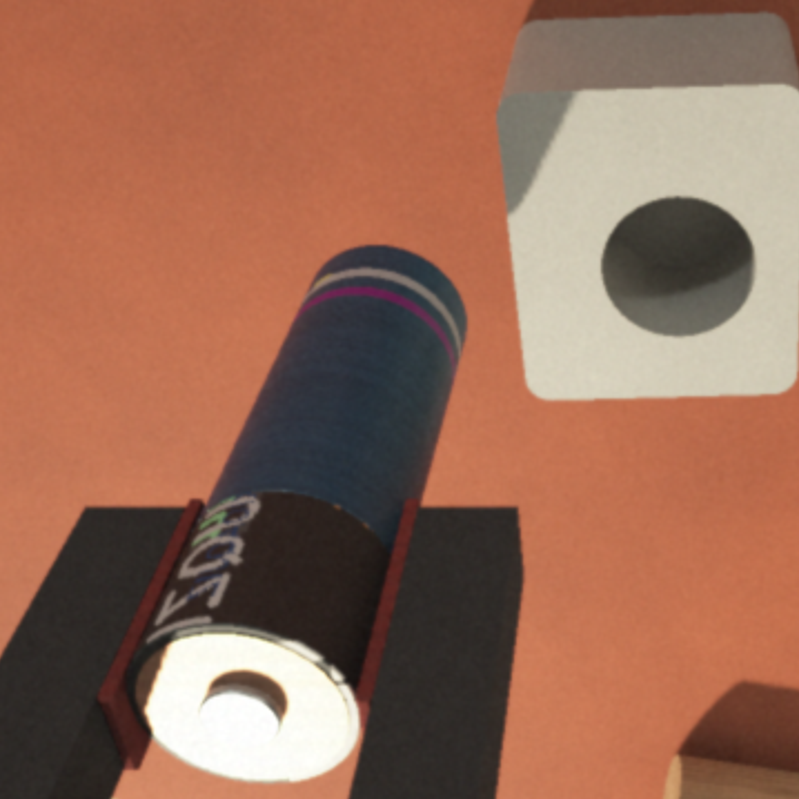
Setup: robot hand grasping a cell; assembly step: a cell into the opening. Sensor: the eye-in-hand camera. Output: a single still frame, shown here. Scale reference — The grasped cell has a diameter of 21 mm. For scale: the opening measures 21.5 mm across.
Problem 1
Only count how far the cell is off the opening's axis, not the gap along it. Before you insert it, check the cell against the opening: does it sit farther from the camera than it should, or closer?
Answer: Farther
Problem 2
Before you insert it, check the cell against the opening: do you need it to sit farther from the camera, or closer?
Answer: Closer
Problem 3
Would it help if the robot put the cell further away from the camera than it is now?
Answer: No
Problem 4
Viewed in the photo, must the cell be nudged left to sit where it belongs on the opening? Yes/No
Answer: No
